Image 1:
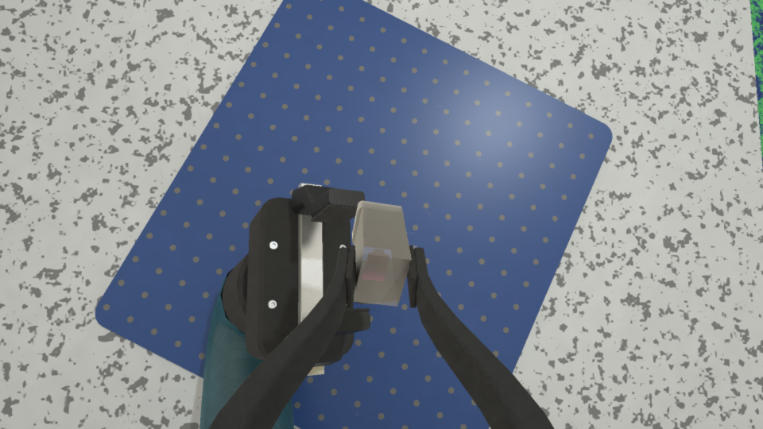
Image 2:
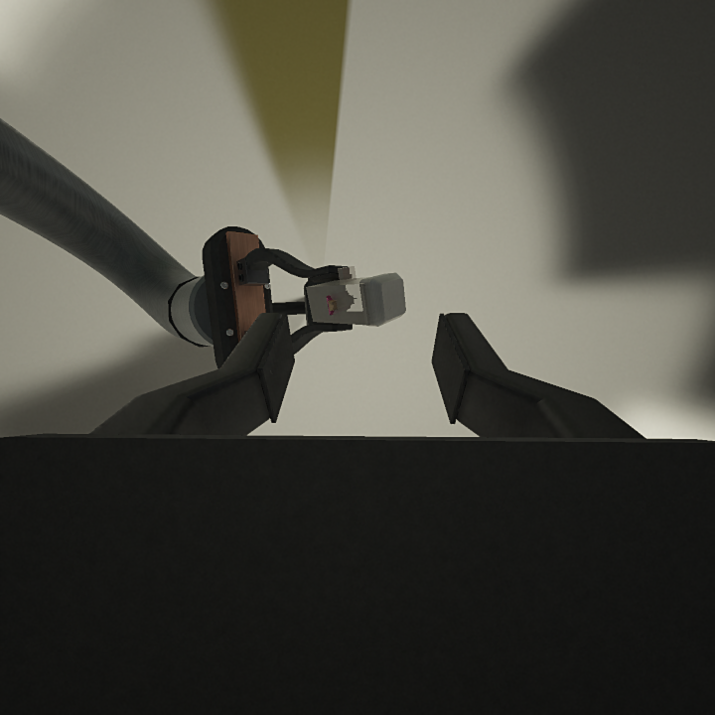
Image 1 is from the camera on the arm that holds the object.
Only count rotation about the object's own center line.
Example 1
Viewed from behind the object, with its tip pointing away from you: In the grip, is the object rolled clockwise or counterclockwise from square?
Clockwise

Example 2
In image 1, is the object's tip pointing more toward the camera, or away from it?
Away

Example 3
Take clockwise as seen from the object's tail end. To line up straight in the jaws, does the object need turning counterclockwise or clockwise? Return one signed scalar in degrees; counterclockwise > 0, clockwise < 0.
11
